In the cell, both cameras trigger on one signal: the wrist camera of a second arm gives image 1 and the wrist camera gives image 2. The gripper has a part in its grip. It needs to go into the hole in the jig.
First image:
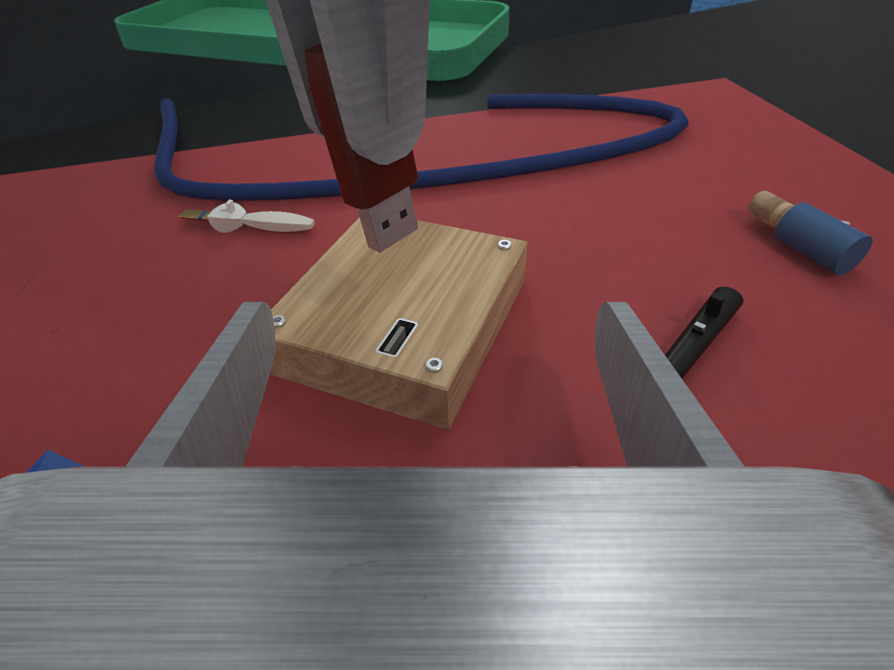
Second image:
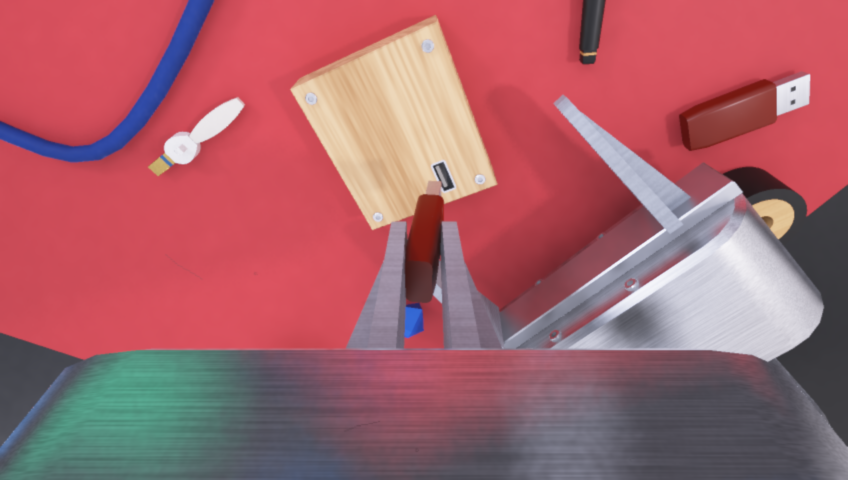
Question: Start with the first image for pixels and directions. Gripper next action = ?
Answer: Tilt the part's tail end 7° to the right and 3° nearer to the camera, pivoting on its leading end. Turn it 23° anticlockwise, as seen from its tail end. Shift the part 2 mm to the left and 6 mm nearer to the camera. Then push it straight in.
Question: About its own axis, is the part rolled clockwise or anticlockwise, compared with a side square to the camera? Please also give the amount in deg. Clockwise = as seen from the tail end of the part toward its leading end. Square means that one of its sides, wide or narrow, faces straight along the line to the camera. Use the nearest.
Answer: 33° anticlockwise
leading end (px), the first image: x=393, y=238
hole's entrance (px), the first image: x=397, y=337
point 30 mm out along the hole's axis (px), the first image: x=385, y=235
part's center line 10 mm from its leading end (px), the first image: x=383, y=199
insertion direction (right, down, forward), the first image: [0.04, 0.74, 0.67]
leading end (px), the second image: x=434, y=195
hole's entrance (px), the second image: x=443, y=176
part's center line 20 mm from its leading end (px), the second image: x=428, y=231
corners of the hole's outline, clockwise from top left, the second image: x=432, y=165, x=443, y=161, x=454, y=187, x=443, y=191
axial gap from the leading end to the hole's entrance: 25 mm
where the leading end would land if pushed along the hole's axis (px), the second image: x=433, y=164
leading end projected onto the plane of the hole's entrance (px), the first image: x=402, y=319
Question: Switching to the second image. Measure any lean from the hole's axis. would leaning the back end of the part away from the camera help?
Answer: no
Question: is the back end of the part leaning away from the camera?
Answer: yes
